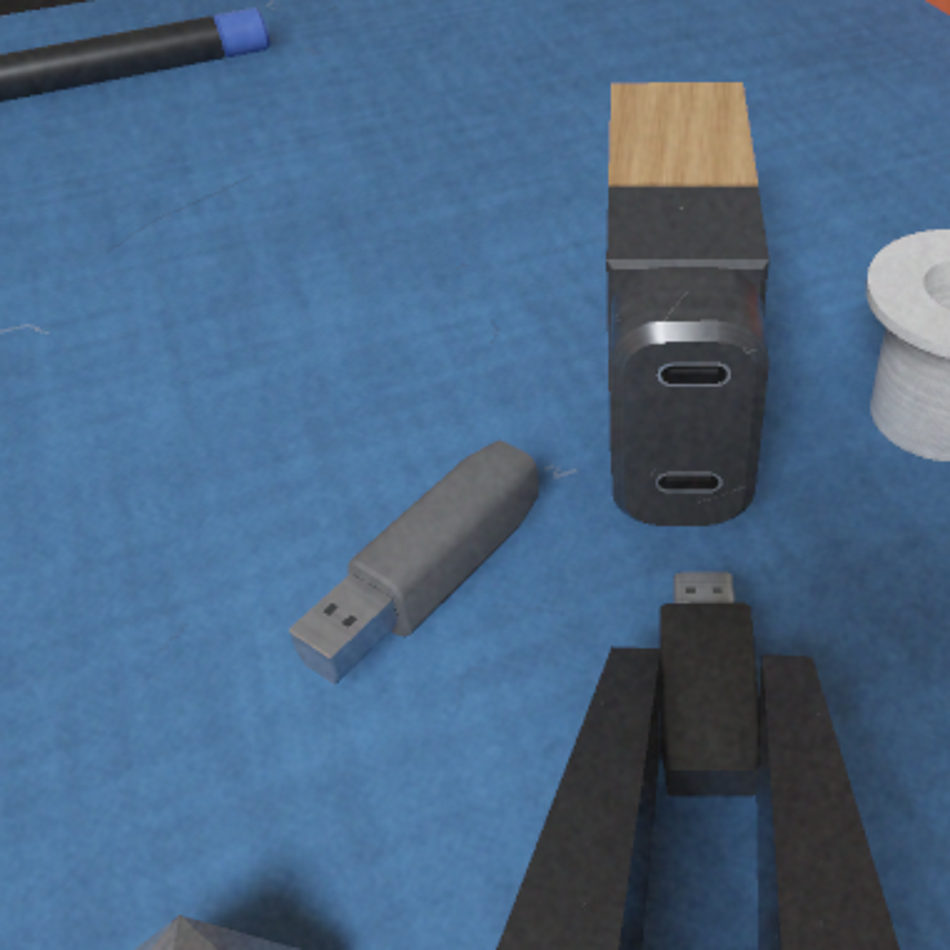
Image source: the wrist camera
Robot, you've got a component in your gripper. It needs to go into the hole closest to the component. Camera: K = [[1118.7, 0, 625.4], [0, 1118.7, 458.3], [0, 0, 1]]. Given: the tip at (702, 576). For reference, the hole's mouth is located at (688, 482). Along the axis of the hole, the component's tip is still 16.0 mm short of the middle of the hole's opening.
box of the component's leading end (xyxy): [673, 570, 732, 582]
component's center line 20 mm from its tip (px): (708, 700)
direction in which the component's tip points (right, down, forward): [0.01, -0.70, 0.71]
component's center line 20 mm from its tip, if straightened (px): (709, 700)
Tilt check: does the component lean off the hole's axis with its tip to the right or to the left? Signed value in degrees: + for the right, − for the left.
1
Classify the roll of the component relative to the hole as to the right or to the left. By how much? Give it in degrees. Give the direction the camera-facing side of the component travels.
2° left
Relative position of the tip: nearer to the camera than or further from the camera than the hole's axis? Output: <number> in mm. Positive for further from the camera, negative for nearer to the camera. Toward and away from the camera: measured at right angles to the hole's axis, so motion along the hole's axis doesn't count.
2.3
